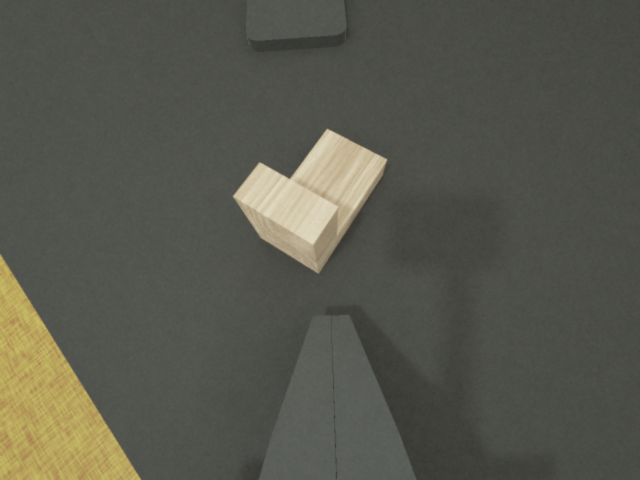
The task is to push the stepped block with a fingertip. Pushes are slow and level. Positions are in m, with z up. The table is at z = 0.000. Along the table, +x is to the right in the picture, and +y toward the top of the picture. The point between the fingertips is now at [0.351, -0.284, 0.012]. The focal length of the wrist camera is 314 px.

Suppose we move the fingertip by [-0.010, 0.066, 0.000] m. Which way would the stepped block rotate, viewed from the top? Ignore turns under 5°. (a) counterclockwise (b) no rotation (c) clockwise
c
